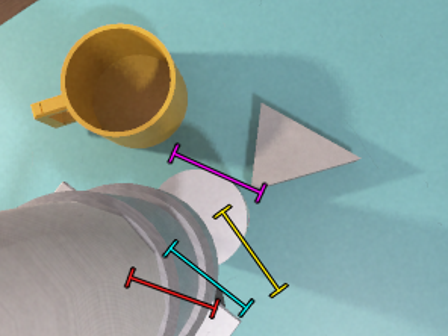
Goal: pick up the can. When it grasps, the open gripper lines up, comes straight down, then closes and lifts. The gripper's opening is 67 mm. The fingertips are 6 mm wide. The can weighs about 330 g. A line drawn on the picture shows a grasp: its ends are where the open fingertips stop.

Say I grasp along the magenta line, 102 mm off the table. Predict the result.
It slips out as the fingers close.
